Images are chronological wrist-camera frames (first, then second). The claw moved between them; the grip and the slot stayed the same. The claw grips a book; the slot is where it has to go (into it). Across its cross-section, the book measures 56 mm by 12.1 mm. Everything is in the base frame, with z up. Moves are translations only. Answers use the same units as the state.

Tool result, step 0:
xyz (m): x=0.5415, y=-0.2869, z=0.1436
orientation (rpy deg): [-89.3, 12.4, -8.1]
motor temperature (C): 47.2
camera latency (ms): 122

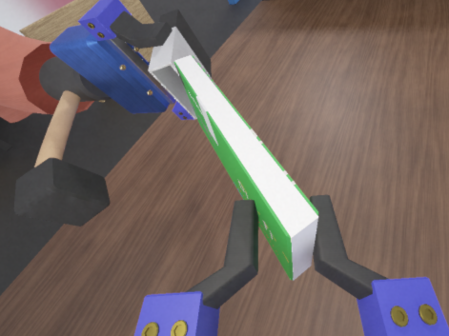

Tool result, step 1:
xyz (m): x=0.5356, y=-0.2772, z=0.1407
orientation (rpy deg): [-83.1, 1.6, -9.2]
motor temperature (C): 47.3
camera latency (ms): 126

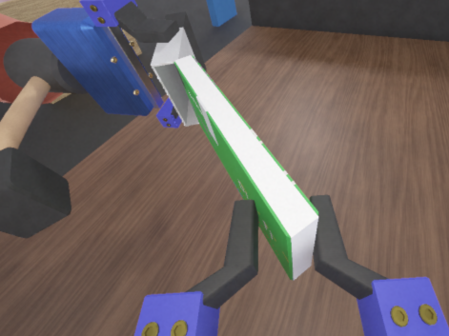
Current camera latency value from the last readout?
126 ms

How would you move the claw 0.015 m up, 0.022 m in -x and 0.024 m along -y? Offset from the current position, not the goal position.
x=-0.0220, y=-0.0240, z=0.0150
